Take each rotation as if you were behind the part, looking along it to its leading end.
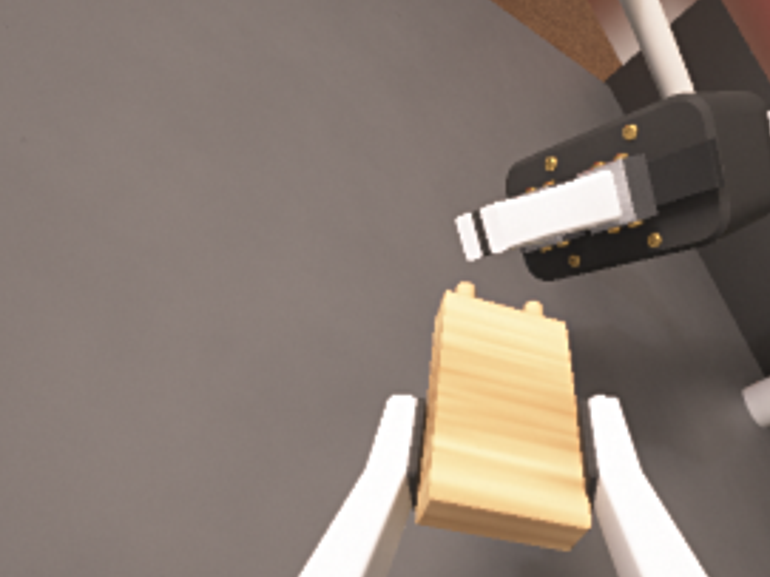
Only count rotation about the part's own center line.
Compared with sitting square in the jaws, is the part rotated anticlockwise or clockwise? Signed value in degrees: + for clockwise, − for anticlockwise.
20

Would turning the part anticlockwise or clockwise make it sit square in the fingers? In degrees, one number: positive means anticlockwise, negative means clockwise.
20
